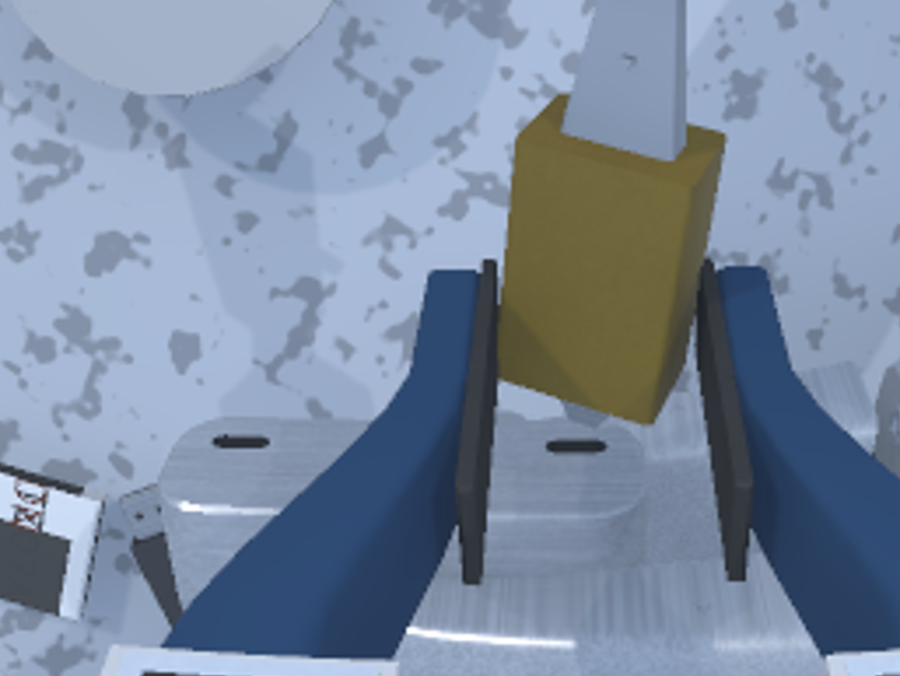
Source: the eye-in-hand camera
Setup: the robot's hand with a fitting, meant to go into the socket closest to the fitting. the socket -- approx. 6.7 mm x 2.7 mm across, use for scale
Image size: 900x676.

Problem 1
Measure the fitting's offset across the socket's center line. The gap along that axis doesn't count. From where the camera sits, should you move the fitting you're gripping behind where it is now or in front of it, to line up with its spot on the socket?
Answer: Behind
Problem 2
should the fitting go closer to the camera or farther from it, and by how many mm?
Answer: farther from the camera, 9.5 mm
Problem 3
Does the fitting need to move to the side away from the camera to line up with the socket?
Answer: Yes
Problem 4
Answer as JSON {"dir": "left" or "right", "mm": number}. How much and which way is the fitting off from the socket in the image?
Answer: {"dir": "right", "mm": 0.8}
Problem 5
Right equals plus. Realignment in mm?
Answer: -0.8 mm
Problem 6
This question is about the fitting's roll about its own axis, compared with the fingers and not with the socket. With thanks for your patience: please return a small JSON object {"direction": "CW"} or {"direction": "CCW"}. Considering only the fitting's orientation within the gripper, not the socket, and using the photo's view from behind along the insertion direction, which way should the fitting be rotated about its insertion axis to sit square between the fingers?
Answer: {"direction": "CCW"}
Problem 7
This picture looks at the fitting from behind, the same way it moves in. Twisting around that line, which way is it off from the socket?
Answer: Clockwise.
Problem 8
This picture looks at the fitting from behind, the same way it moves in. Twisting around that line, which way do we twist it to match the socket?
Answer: Counterclockwise.
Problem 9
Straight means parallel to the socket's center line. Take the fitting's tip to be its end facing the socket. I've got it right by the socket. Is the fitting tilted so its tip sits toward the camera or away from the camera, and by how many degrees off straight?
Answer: Tip away from the camera, 8°
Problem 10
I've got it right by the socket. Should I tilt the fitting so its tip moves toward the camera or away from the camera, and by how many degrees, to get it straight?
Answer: Tip toward the camera, 8°
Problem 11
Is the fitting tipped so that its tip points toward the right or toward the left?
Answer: Its tip points toward the left.
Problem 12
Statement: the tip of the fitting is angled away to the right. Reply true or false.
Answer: false
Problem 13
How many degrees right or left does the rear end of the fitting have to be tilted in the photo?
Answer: 7° left.
